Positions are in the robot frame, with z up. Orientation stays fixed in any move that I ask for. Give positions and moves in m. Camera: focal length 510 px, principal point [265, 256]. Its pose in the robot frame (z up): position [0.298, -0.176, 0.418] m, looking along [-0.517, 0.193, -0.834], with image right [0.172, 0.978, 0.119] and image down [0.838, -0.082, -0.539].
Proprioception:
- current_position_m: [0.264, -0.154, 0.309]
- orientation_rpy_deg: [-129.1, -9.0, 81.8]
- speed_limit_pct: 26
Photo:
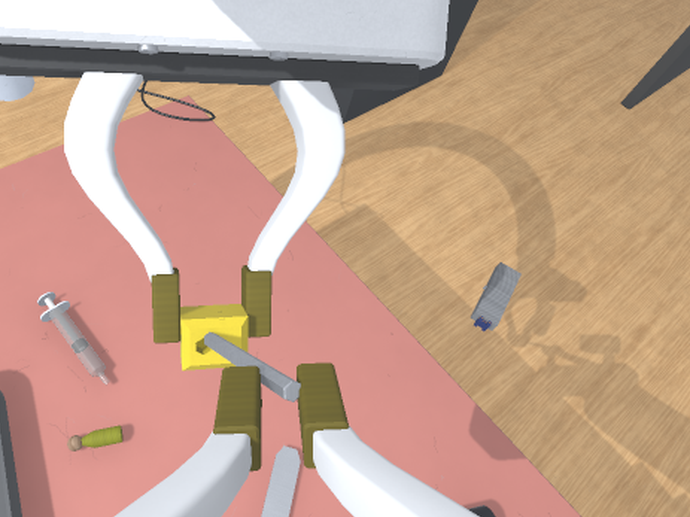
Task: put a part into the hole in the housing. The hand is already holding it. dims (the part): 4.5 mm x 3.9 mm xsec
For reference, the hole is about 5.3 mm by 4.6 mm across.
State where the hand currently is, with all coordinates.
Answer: [0.264, -0.154, 0.309]

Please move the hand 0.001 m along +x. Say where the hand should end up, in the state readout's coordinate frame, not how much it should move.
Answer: [0.265, -0.154, 0.309]

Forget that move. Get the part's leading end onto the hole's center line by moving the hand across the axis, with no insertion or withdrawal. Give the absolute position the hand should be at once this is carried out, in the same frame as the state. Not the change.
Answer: [0.266, -0.156, 0.307]
